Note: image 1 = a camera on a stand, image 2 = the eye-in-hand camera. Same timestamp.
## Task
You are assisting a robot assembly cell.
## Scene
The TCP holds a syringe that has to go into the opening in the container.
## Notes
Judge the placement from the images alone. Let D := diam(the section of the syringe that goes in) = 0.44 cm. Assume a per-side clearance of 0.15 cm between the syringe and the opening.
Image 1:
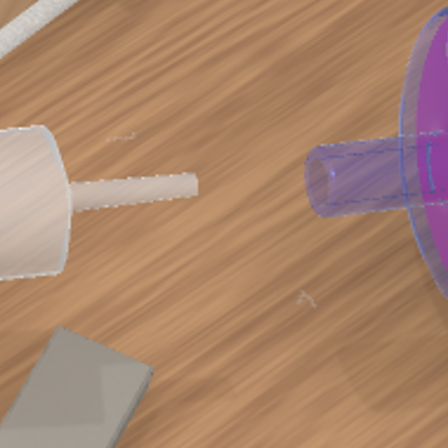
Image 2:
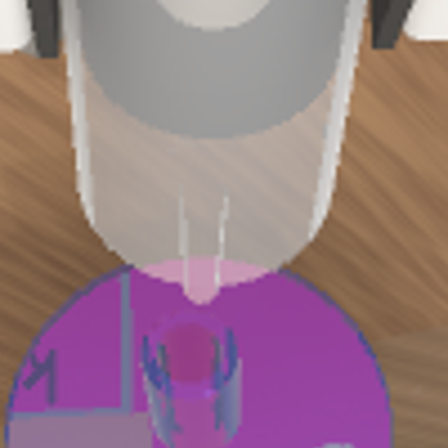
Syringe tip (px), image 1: x=194, y=184
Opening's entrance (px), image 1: x=318, y=182
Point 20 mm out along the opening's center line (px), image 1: x=195, y=196
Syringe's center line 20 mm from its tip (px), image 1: x=68, y=197
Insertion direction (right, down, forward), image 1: [0.99, -0.12, 0.12]
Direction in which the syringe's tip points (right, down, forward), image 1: [0.99, -0.11, 0.04]
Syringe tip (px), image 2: x=200, y=288
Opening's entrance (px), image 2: x=189, y=353
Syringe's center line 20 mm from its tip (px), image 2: x=204, y=190
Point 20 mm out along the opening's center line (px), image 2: x=181, y=281
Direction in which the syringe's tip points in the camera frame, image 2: [0.02, 0.47, 0.88]
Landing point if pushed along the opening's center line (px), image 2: x=206, y=358
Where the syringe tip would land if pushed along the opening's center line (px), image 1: x=315, y=169
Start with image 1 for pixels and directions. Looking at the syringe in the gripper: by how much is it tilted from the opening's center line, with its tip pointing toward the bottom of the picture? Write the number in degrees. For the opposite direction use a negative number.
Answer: +0.7
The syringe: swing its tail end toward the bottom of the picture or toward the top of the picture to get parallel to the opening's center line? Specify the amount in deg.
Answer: Down, 0.7°
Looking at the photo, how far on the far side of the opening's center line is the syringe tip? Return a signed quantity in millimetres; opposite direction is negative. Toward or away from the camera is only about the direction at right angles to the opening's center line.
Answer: +0.6
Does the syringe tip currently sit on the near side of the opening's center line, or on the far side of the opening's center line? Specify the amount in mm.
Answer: Far side, 0.6 mm
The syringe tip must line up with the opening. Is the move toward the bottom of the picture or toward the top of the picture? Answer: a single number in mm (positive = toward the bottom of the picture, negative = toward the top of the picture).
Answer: +2.0
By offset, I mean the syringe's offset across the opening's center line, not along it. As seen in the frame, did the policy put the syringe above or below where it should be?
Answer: Above
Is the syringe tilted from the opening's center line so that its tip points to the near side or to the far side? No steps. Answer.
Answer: Near side
